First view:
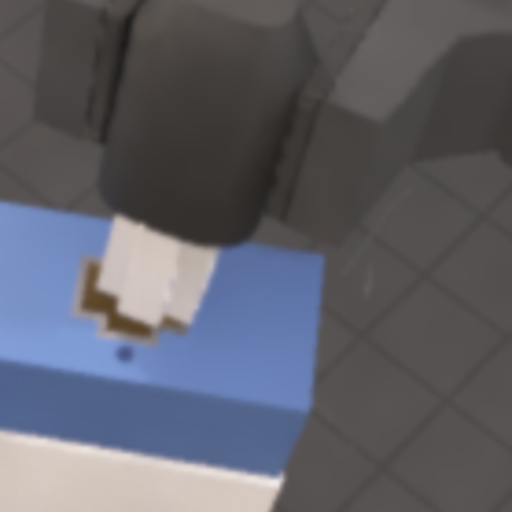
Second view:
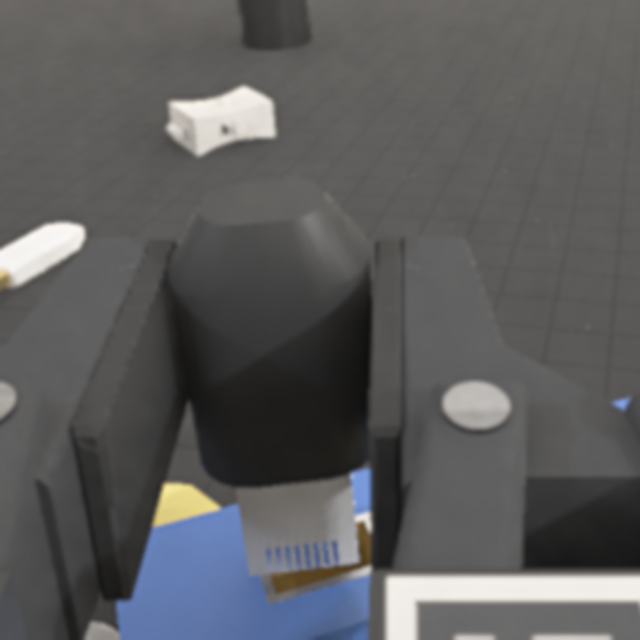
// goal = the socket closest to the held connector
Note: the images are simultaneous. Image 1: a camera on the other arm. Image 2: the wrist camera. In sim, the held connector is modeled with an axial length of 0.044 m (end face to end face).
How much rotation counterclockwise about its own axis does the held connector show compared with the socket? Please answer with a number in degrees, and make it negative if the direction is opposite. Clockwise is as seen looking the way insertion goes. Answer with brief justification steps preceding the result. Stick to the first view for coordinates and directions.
Across its tip, its midline runs from [106, 270] to [198, 305]
Matched to the socket, that would run from [103, 278] to [200, 297]
So it's rolled about 13° clockwise
=> -13
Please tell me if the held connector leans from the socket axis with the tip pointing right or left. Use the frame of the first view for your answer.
left
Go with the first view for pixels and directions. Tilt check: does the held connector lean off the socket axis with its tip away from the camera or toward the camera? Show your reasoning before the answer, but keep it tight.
If it were straight, the held connector would be seen about 34° from end-on
It's seen about 42° from end-on
Its rear end leans 42 - 34 = 8° away from the camera, so its tip points toward the camera
=> toward
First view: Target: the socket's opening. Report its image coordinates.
[134, 294]
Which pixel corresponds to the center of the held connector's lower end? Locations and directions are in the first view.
[152, 288]
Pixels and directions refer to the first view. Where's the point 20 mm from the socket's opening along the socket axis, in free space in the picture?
[157, 193]
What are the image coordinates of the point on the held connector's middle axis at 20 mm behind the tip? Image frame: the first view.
[187, 168]
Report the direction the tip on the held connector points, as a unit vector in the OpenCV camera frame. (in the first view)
[-0.09, 0.57, 0.82]
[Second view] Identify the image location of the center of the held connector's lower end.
[304, 544]
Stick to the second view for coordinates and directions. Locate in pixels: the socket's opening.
[322, 556]
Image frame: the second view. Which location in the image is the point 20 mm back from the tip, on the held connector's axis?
[286, 404]
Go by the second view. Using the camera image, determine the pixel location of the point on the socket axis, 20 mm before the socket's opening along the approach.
[308, 401]
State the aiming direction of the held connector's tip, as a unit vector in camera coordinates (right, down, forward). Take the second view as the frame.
[0.04, 0.90, 0.43]
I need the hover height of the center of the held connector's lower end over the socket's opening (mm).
2.1
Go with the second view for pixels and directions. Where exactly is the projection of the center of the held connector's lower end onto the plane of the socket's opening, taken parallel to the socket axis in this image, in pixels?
[305, 560]
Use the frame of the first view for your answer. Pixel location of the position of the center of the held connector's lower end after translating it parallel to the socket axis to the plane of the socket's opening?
[149, 297]
